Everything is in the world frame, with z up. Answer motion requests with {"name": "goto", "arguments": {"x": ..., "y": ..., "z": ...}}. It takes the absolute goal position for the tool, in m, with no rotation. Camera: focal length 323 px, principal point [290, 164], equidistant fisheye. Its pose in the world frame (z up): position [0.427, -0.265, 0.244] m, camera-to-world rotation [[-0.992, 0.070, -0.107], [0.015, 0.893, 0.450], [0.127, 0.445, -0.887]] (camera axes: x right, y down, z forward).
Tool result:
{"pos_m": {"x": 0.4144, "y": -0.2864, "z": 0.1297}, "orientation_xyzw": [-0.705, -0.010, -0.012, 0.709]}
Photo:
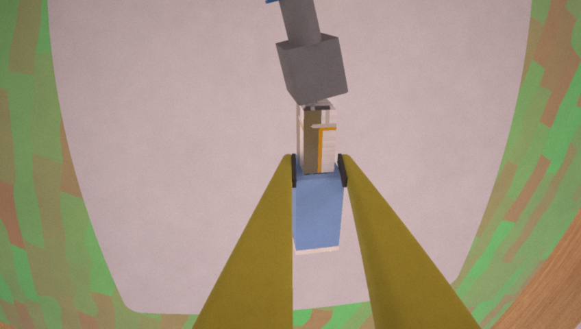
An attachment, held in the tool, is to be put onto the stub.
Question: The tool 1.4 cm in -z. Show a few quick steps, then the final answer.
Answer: Now at {"x": 0.4144, "y": -0.2864, "z": 0.1297}
Move by {"x": 0.0000, "y": 0.0000, "z": -0.0140}
x: 0.4144 + 0.0000 = 0.4144
y: -0.2864 + 0.0000 = -0.2864
z: 0.1297 - 0.0140 = 0.1157
Answer: {"name": "goto", "arguments": {"x": 0.4144, "y": -0.2864, "z": 0.1157}}
